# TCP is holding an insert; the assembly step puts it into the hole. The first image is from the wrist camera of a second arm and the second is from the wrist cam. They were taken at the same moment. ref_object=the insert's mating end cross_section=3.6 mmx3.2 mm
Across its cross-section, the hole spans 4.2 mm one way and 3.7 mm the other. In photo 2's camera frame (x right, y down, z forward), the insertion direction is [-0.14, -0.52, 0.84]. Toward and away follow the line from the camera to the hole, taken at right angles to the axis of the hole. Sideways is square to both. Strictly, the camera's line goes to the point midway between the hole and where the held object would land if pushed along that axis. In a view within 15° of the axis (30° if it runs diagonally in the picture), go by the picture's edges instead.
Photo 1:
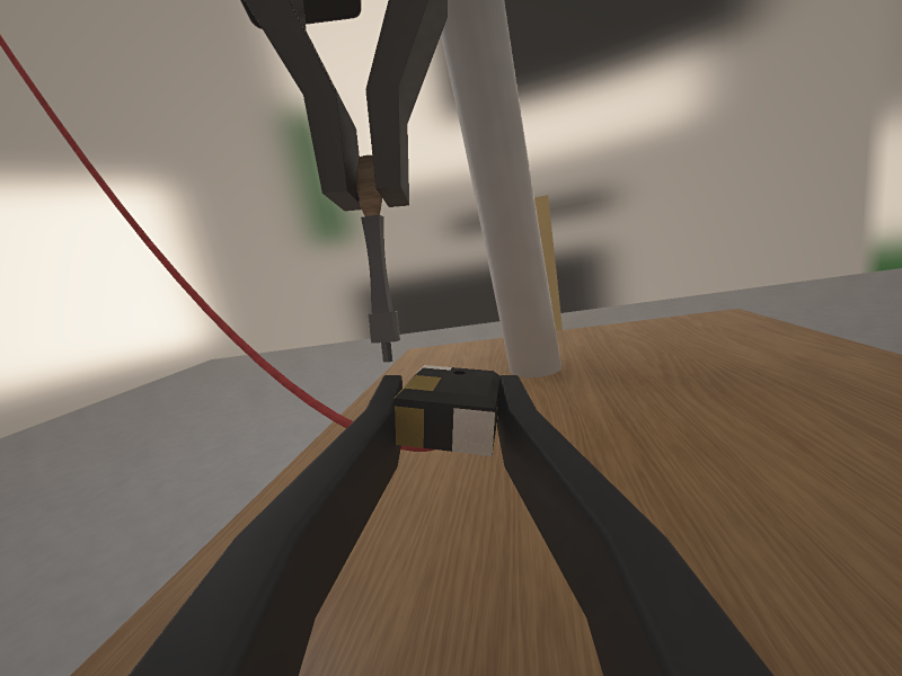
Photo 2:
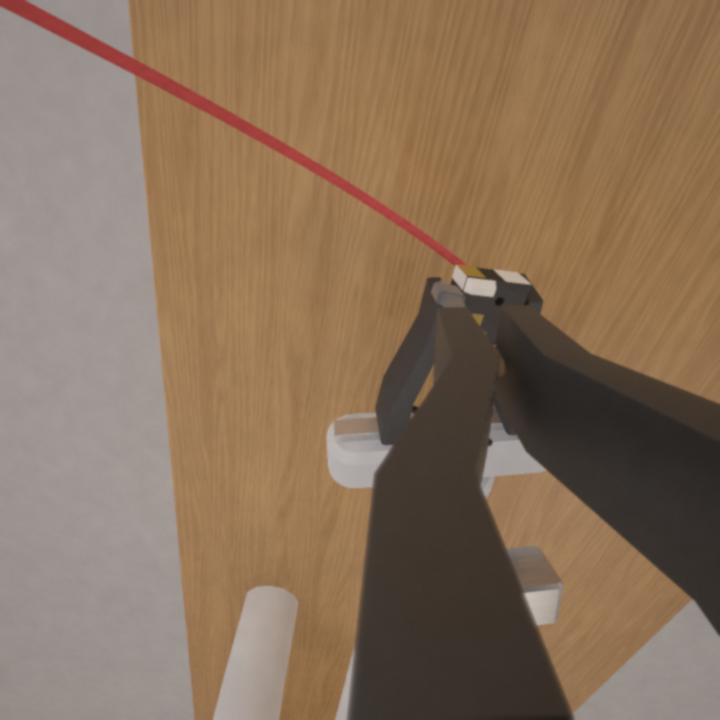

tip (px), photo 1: (387, 361)
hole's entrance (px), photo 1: (459, 372)
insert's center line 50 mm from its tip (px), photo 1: (371, 209)
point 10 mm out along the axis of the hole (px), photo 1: (460, 341)
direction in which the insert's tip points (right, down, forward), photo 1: [0.09, 0.99, 0.11]
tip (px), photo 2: (441, 284)
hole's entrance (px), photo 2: (499, 301)
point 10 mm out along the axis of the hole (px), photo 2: (510, 313)
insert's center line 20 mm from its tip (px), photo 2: (453, 303)
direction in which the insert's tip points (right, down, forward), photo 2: [-0.02, -0.43, 0.90]
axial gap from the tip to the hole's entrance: 0.3 mm
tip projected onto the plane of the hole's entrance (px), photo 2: (441, 284)
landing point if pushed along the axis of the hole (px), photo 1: (387, 362)
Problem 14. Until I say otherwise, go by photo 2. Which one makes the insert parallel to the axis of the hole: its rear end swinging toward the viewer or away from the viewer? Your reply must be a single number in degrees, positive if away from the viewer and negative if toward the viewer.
9
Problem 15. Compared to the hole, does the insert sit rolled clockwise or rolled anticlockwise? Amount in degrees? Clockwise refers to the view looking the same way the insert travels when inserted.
Can't tell exactly from this view: probably between 28° clockwise and 3° anticlockwise. I'd look again from closer, or from another side.
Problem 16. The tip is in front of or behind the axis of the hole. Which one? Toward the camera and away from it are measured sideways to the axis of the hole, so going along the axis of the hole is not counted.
in front
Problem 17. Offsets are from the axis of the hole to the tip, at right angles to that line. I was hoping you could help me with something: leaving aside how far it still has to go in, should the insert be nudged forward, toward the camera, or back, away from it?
back
